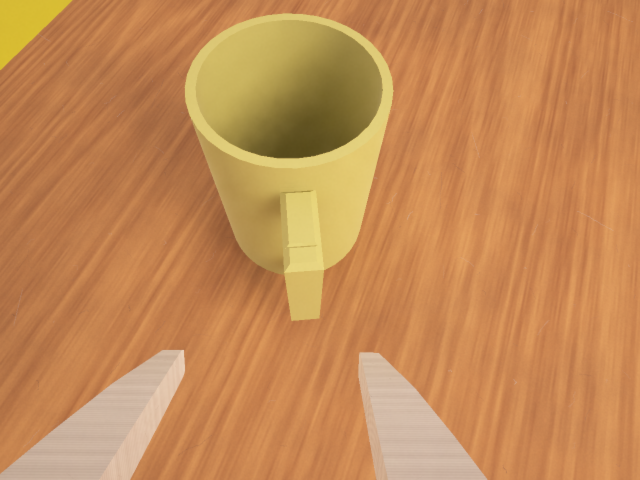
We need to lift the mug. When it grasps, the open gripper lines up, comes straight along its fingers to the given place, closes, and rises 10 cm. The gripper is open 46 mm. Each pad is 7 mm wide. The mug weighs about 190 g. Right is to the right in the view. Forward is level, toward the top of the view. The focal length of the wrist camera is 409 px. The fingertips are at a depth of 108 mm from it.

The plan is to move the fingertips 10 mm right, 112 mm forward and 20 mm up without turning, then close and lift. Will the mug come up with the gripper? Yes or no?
No

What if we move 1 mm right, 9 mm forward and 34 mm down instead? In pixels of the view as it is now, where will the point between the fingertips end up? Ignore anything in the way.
(284, 349)

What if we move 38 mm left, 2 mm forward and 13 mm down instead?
(146, 359)

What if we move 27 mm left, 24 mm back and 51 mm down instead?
(204, 454)
